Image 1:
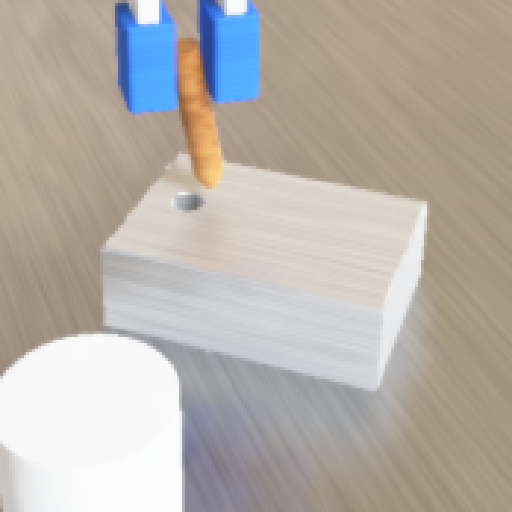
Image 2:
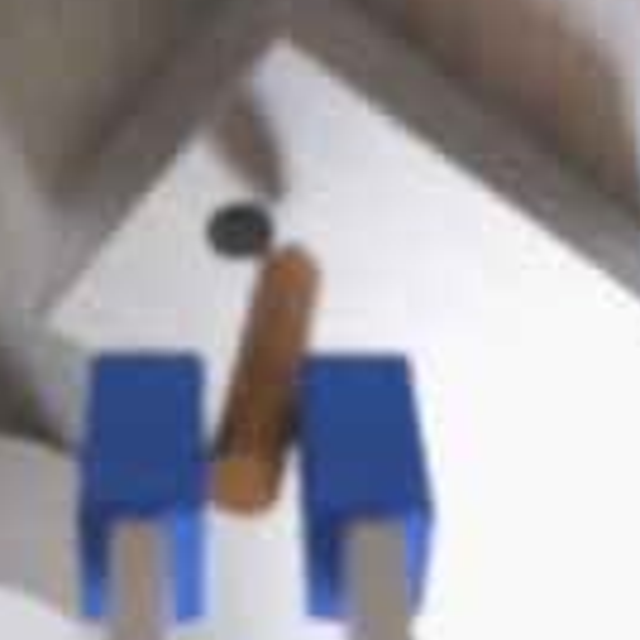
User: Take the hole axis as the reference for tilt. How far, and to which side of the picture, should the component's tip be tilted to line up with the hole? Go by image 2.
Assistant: 9.5° to the left
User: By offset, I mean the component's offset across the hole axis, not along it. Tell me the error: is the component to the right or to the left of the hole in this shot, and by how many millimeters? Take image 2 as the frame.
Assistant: To the right, 4.9 millimeters
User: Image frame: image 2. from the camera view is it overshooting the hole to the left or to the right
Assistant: to the right
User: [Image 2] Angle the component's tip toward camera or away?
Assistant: toward
